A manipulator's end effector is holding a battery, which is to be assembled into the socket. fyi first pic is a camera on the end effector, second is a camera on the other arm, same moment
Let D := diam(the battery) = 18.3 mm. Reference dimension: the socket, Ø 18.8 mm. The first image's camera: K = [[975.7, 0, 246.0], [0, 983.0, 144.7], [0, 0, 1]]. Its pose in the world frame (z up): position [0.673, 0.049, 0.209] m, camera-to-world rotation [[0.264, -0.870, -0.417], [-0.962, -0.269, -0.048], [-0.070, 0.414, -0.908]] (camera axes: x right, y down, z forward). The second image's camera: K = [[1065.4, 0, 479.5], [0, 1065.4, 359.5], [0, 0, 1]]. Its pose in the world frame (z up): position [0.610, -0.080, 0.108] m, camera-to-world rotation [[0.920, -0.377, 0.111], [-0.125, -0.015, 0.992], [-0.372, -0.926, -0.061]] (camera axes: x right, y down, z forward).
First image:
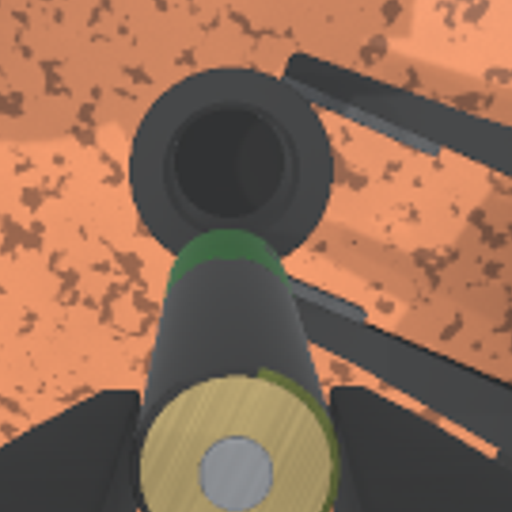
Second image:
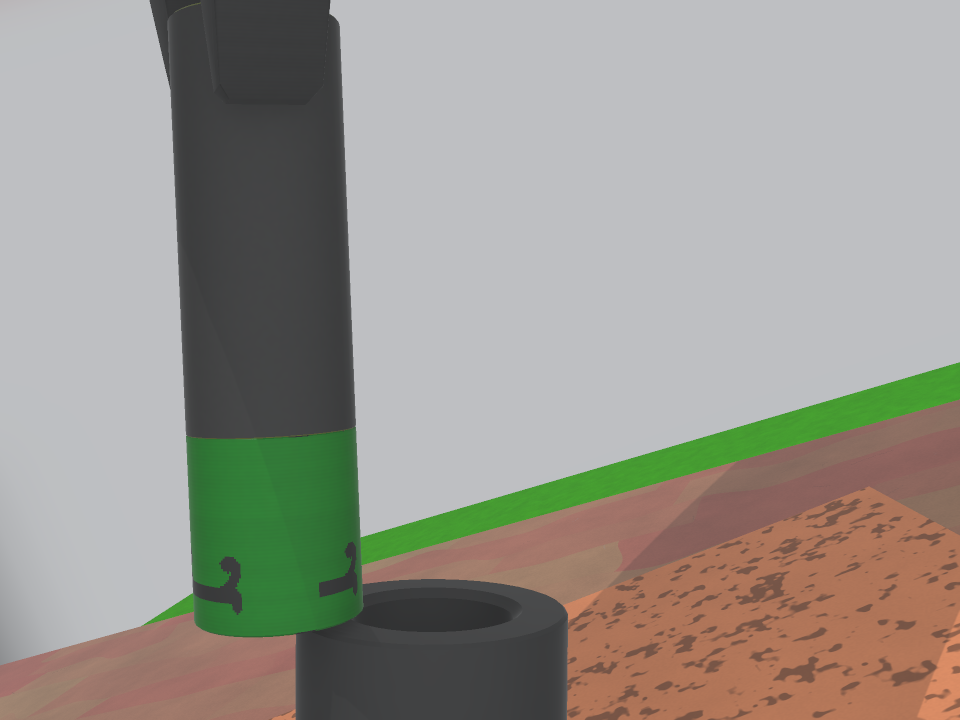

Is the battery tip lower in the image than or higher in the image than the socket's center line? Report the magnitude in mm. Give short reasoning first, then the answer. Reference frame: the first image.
Leading end at (227, 287), socket at (231, 170)
Gap along the axis ≈ 0.5 mm
Pushed straight in, it lands at (227, 287)
Its miss has a component of 116.3 px down in the image
Scale that way ≈ 6.57 px/mm
Offset = 116.3 / 6.57 = 17.7 mm
=> lower, 17.7 mm
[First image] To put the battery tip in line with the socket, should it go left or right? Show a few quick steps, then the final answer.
Leading end at (227, 287), socket at (231, 170)
Gap along the axis ≈ 0.5 mm
Pushed straight in, it lands at (227, 287)
Its miss has a component of 4.2 px left
Scale that way ≈ 6.55 px/mm
Offset = 4.2 / 6.55 = 0.6 mm
=> right
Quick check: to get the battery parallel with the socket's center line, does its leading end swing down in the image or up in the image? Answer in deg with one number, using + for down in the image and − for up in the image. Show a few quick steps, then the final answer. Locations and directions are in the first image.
Leading end at (227, 287)
50 mm back along its center line: (233, 407)
If it were straight, that would be at (235, 384)
The difference has a component of 23.0 px down in the image
At about 9.8 px/mm, that's 23.0 / 9.8 = 2.3 mm
Its rear end leans asin(2.3 / 50) = 3° that way, so its leading end points up in the image
=> 3
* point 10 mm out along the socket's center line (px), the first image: (233, 176)
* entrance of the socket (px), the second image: (432, 607)
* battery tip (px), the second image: (280, 615)
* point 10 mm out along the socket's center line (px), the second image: (433, 522)
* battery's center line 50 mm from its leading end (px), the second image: (260, 160)
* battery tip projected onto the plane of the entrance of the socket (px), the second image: (280, 620)
